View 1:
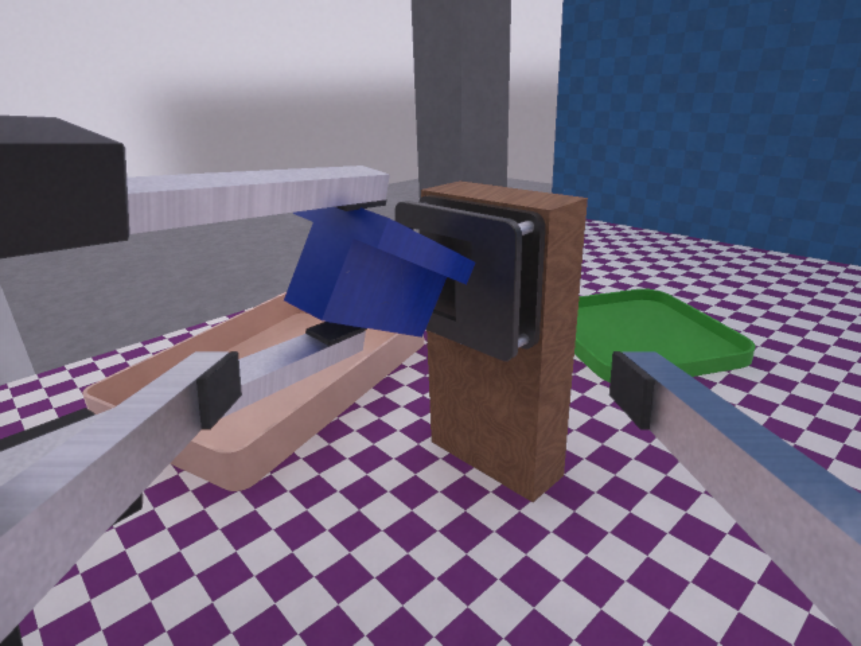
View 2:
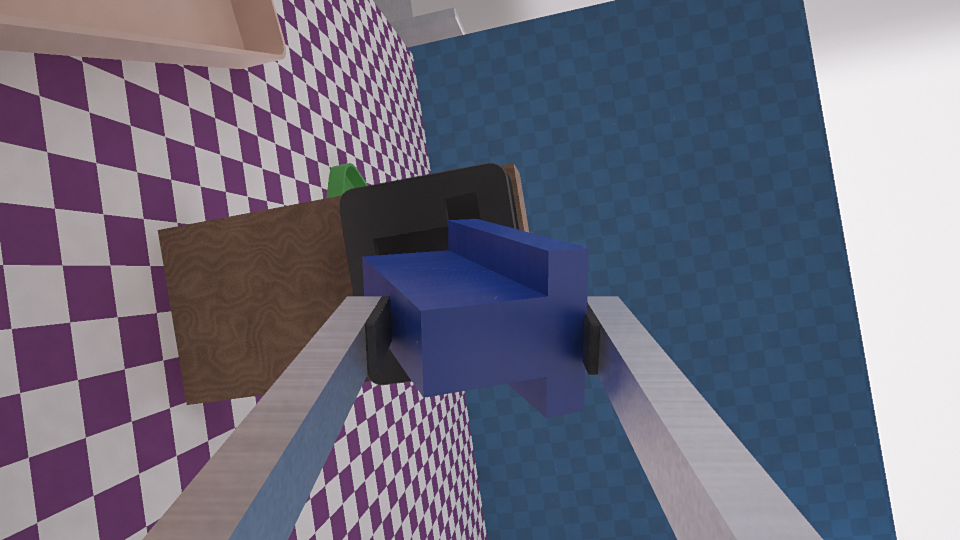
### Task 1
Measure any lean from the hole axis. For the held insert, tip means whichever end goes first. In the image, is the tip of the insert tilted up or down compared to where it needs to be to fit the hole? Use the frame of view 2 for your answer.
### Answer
up
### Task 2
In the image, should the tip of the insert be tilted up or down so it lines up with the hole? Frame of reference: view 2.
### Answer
down
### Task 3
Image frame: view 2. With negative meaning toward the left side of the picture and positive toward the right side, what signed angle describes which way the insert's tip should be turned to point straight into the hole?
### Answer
+30.3°
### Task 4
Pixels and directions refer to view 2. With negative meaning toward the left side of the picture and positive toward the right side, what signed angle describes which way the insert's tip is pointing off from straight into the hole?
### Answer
-30.3°
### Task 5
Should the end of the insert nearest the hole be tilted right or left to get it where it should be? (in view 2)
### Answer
right
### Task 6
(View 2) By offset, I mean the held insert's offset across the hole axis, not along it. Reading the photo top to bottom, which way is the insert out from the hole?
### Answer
Toward the bottom
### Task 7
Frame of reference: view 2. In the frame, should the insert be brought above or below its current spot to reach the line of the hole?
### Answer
Above
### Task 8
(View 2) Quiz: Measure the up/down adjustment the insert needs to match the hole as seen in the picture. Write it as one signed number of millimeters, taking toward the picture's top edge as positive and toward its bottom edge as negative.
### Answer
+7.1 mm
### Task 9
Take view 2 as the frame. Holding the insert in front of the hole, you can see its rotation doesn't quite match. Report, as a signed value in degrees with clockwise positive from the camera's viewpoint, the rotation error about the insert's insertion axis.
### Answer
+7.7 degrees
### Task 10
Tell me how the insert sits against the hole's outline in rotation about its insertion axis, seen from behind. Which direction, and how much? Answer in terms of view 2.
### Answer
Clockwise, 7.7 degrees
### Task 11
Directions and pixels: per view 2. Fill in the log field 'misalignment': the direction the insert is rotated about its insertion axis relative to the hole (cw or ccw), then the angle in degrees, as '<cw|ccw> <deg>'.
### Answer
cw 7.7
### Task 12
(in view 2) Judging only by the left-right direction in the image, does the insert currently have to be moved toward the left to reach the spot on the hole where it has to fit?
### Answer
Yes
